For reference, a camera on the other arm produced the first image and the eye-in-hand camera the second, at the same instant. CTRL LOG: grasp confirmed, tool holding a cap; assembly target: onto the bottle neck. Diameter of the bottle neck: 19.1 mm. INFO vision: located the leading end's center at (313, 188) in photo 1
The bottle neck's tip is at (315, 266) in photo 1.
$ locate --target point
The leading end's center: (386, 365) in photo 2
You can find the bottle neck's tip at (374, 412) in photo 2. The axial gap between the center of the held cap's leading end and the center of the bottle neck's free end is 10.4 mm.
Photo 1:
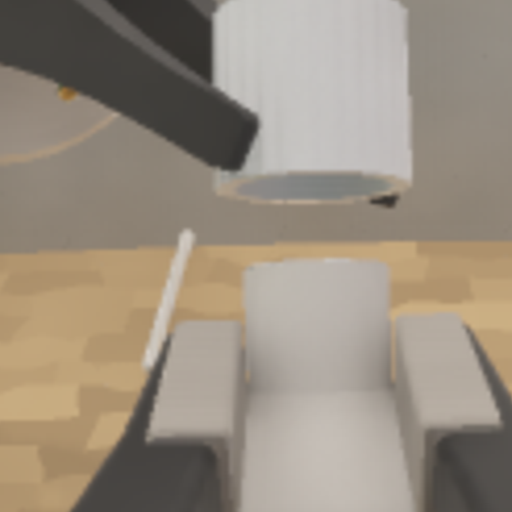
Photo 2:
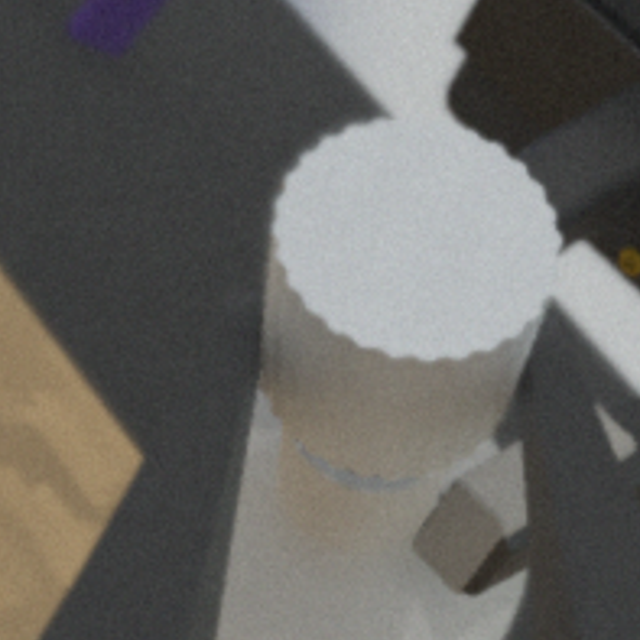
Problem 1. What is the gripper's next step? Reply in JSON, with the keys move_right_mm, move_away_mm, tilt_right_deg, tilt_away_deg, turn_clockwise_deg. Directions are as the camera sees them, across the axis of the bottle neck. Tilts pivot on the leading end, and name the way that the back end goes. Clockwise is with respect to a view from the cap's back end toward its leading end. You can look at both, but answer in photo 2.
{"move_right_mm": 0.0, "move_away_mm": 0.0, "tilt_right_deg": 0, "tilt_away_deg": 0, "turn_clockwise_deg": 0}
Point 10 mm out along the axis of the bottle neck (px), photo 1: (313, 191)
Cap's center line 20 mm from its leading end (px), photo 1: (310, 44)
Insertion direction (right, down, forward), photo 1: [0.03, 1.00, 0.02]
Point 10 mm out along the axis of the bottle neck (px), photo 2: (386, 367)
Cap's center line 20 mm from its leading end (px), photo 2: (413, 258)
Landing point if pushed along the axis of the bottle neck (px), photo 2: (374, 412)
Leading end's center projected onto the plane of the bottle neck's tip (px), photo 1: (315, 266)
